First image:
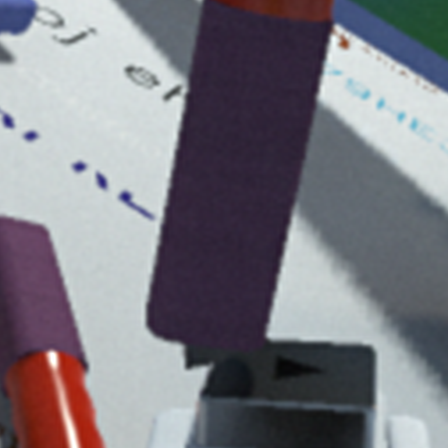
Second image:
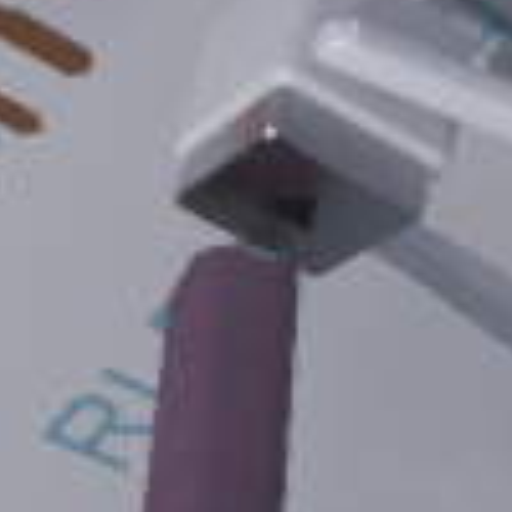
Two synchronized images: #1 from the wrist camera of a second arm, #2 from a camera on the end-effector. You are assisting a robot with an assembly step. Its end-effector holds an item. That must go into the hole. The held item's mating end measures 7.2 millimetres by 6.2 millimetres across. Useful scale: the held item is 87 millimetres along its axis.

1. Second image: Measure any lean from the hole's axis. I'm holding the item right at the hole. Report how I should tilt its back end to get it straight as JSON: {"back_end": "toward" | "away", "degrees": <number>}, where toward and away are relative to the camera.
{"back_end": "away", "degrees": 7}
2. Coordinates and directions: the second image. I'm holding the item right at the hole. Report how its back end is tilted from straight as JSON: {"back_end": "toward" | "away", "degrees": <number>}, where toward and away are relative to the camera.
{"back_end": "toward", "degrees": 7}
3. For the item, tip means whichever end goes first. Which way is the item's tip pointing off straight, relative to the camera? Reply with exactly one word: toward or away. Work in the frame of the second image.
away
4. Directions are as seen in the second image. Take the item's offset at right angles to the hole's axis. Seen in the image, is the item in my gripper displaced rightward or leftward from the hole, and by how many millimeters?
Leftward, 4.7 mm
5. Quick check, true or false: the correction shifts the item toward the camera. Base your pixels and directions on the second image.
True
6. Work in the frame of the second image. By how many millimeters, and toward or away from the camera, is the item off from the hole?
10.7 mm away from the camera.
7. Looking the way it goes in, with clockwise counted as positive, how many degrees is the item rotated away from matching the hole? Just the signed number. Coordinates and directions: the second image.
-13
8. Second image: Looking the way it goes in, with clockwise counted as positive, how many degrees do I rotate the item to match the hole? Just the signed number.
+13
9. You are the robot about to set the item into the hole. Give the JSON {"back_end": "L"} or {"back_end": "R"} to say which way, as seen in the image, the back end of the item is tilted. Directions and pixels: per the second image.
{"back_end": "R"}
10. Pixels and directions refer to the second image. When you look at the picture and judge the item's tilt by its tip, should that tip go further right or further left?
The tip should go further right.
